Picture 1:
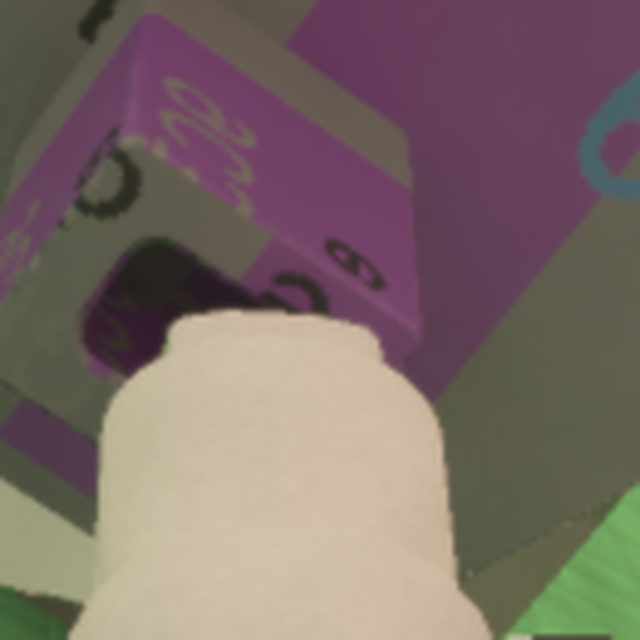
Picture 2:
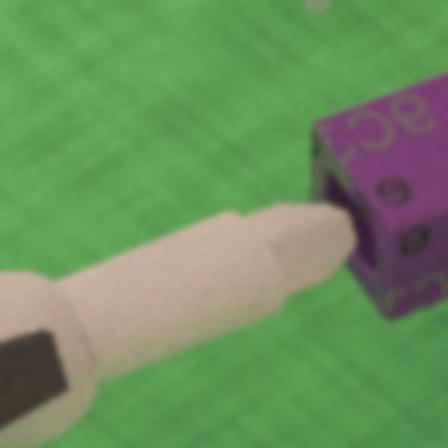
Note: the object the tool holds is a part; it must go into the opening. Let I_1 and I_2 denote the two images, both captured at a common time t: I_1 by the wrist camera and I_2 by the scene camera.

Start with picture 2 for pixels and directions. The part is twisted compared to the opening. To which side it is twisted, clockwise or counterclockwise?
Counterclockwise

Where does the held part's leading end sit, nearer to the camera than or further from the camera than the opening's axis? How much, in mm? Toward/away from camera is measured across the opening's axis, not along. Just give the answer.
Nearer, 4.7 mm

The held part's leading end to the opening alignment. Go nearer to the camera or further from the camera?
Further

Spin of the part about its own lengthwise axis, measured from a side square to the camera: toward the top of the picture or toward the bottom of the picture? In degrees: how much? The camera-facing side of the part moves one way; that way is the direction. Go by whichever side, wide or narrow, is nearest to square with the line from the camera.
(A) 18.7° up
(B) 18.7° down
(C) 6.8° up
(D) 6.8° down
B

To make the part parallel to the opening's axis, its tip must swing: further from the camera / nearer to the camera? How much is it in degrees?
Nearer, 1.2°

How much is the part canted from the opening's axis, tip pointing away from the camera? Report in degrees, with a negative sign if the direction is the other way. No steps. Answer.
1.2

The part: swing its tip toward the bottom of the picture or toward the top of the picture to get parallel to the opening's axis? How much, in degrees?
Down, 1.1°
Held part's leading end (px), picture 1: (269, 348)
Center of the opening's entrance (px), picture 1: (194, 347)
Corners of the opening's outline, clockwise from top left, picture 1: (149, 234), (321, 351), (239, 457), (67, 344)
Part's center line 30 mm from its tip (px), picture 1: (276, 585)
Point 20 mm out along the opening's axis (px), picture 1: (182, 490)
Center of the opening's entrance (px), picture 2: (348, 222)
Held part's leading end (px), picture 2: (341, 225)
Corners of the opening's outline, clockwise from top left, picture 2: (326, 167), (373, 231), (371, 278), (324, 214)
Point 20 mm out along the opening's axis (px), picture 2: (208, 276)
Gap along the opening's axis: 2.8 mm
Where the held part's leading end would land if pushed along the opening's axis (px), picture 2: (361, 218)
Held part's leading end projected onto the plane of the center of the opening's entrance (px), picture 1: (270, 330)

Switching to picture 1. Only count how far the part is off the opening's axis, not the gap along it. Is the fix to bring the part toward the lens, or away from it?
Away from the lens, 1.5 mm.

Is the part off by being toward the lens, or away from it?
Toward the lens, 1.5 mm.
